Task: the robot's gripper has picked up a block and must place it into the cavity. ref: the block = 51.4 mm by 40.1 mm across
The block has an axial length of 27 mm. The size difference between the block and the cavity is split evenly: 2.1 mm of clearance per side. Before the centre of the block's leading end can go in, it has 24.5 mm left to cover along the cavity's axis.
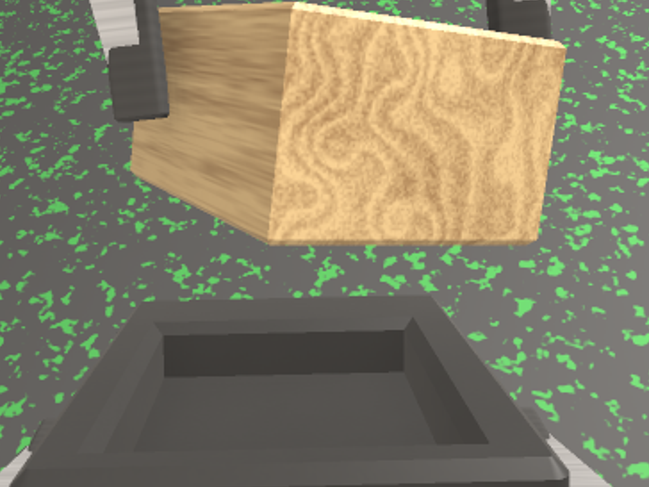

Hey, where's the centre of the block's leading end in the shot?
(312, 207)
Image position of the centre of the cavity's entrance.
(283, 369)
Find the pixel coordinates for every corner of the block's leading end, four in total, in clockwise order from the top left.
(136, 176), (338, 183), (526, 244), (270, 245)
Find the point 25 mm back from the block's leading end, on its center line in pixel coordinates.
(331, 36)
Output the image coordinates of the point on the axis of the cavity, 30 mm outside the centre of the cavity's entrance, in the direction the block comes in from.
(278, 171)
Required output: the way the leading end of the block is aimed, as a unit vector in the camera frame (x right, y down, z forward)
[-0.10, 0.98, 0.16]
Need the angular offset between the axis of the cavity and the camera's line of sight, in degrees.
72 degrees
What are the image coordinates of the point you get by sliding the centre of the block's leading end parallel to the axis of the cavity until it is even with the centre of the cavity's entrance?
(315, 367)
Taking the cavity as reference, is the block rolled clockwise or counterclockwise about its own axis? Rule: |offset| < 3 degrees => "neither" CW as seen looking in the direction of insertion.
Counterclockwise
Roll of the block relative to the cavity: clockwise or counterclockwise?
Counterclockwise
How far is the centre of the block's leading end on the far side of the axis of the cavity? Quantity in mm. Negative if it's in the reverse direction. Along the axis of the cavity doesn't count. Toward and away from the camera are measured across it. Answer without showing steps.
1
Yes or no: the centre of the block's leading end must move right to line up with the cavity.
No
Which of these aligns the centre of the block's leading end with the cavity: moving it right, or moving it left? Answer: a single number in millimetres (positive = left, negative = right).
5
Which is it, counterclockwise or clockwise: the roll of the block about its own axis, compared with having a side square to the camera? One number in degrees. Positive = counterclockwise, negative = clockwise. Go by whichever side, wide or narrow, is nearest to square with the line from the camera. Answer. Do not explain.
30
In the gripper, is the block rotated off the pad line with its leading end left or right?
Left
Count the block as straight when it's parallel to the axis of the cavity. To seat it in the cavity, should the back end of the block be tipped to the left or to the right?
left
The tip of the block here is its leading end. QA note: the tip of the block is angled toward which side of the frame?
Left
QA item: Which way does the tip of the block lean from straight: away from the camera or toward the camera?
The tip leans 2° away from the camera.
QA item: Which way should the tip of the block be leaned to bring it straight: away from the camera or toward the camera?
The tip should be leaned 2° toward the camera.
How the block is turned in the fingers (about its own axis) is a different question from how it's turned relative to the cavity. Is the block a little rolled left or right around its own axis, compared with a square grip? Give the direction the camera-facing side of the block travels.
Right
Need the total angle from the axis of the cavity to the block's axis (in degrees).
7 degrees
